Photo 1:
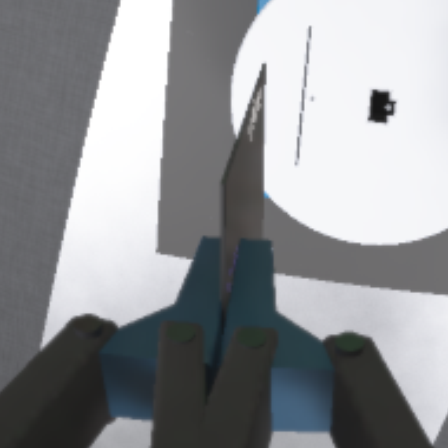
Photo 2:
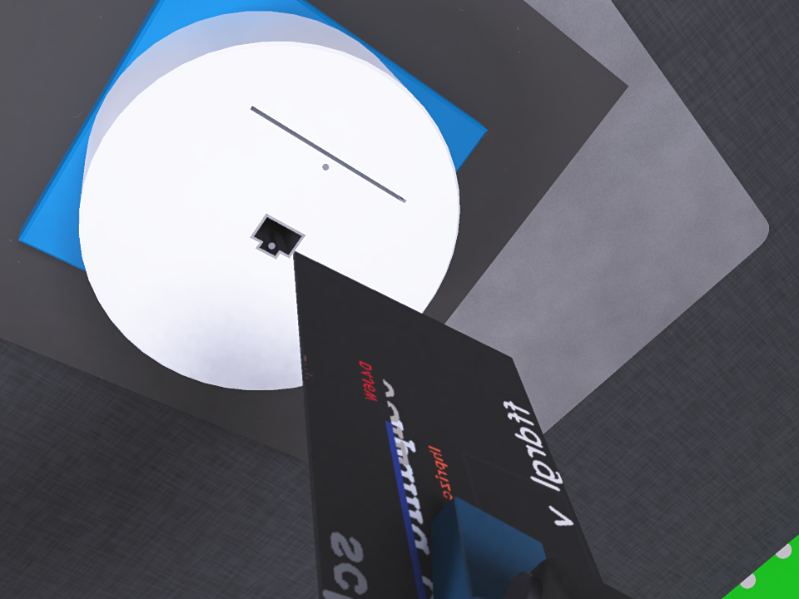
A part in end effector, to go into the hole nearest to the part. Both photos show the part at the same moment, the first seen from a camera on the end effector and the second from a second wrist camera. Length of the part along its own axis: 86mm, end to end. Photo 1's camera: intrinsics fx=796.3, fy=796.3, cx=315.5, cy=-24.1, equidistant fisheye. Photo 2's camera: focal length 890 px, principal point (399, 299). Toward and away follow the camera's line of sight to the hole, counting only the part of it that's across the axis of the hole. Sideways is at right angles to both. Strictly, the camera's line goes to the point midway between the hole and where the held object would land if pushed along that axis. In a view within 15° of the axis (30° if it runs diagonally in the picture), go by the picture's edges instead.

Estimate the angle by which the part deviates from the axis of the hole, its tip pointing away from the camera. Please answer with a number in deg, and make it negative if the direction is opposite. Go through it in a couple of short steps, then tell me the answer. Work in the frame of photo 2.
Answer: If it were straight, the part would be seen about 34° from end-on
It's seen about 35° from end-on
Its rear end leans 35 - 34 = 1° further from the camera, so its tip points nearer to the camera
Answer: -1
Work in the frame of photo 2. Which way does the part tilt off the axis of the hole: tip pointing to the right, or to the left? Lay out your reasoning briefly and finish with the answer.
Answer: Tip at (408, 308)
50 mm back along its center line: (455, 483)
If it were straight, that would be at (493, 463)
The difference has a component of 43.1 px to the left
At about 6.36 px/mm, that's 43.1 / 6.36 = 6.8 mm
Its rear end leans asin(6.8 / 50) = 8° that way, so its tip points to the right
Answer: right
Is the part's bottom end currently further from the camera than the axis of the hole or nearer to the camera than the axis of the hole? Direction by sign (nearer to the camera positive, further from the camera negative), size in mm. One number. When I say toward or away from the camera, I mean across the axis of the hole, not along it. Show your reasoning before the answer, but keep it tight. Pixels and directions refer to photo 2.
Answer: Photo 2: tip at (408, 308), hole at (332, 157)
Photo 1: tip at (262, 160), hole at (303, 97)
Let g be the gap along the axis, d the offset away from photo 2's camera, and s the offset to the right in photo 2
s ≈ -1.5 mm
In photo 2 it looks 34.1 mm out along the axis: 0.39 g + 0.92 d + 0.01 s = 34.1
In photo 1 it looks 20.1 mm out along the axis: 0.24 g - 0.97 d + 0.04 s = 20.1
Solving: g = 86.2 mm, d = 0.5 mm
Answer: -0.5
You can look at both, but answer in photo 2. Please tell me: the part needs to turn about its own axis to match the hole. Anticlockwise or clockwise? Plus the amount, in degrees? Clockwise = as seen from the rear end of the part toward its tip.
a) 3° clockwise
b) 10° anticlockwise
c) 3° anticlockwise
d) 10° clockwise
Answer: a
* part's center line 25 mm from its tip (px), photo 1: (254, 195)
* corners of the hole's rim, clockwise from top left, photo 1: (308, 28), (311, 28), (298, 164), (295, 163)
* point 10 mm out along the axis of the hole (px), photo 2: (339, 169)
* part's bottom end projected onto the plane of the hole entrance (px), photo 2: (328, 161)
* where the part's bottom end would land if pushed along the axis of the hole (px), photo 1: (307, 98)
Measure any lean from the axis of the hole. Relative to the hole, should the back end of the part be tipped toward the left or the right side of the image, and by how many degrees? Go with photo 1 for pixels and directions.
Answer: Toward the left side, 7 degrees
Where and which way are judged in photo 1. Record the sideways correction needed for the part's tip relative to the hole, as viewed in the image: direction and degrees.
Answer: Right, 7°
